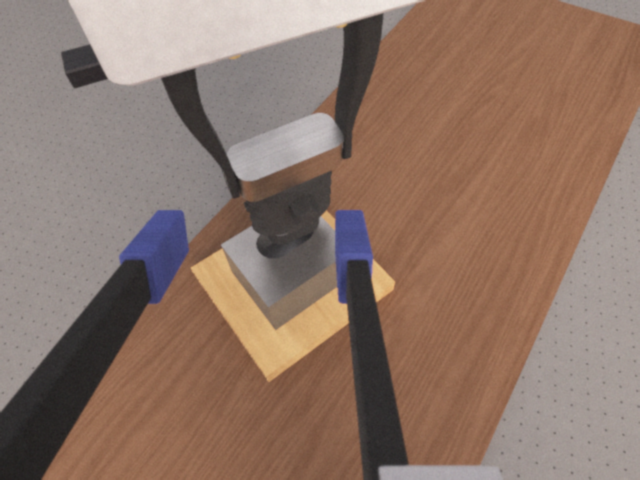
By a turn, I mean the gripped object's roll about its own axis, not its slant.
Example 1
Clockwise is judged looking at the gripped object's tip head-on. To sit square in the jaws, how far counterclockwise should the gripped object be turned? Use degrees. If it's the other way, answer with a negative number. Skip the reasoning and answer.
4
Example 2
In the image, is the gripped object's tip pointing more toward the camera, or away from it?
Away
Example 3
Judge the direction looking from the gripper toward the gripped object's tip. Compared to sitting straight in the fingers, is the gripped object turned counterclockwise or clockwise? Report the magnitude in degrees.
4° counterclockwise
